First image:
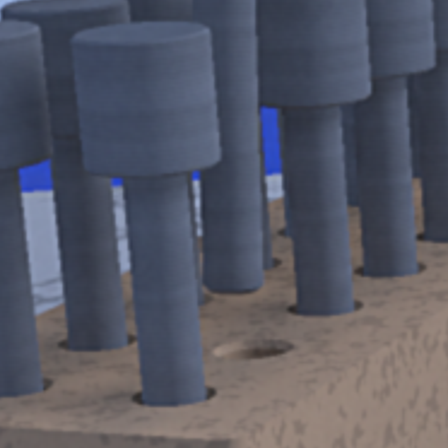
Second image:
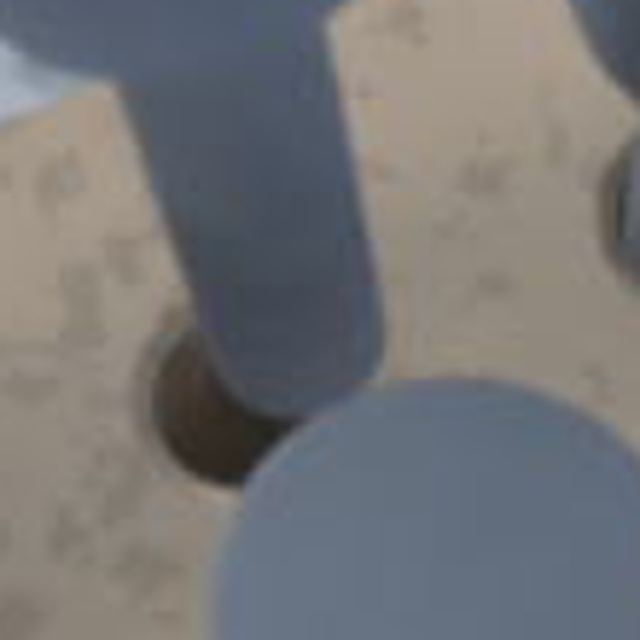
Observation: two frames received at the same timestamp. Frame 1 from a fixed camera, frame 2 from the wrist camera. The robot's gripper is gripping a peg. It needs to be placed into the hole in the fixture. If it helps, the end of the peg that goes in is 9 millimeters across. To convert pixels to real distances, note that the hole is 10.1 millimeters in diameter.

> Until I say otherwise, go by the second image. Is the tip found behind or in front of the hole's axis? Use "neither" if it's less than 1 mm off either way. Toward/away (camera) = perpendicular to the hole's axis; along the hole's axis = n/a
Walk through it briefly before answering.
The second image: tip at x=298, y=339, hole at x=246, y=394
The first image: tip at x=233, y=290, hole at x=253, y=349
Let g be the gap along the axis, d the offset away from the second image's camera, and s the offset to the right in the second image
s ≈ 2.9 mm
In the second image it looks 2.4 mm out along the axis: 0.3 g + 0.95 d - 0.02 s = 2.4
In the first image it looks 8.8 mm out along the axis: 0.97 g - 0.16 d - 0.18 s = 8.8
Solving: g = 9.5 mm, d = -0.4 mm
So: neither

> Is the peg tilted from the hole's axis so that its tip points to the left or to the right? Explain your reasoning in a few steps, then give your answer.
Tip at x=298, y=339
30 mm back along its center line: x=237, y=118
If it were straight, that would be at x=283, y=118
The difference has a component of 45.6 px to the left
At about 23.59 px/mm, that's 45.6 / 23.59 = 1.9 mm
Its tail end leans asin(1.9 / 30) = 4° that way, so its tip points to the right
So: Right

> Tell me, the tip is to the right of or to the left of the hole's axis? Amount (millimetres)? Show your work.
Tip at x=298, y=339, hole at x=246, y=394
Gap along the axis ≈ 9.6 mm
Pushed straight in, it lands at x=302, y=395
Its miss has a component of 56.2 px to the right
Scale that way ≈ 19.05 px/mm
Offset = 56.2 / 19.05 = 3.0 mm
So: Right, 3.0 mm
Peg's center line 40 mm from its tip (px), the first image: x=224, y=16
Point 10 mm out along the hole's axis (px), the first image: x=248, y=283
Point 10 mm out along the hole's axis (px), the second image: x=239, y=334
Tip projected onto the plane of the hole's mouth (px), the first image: x=238, y=353
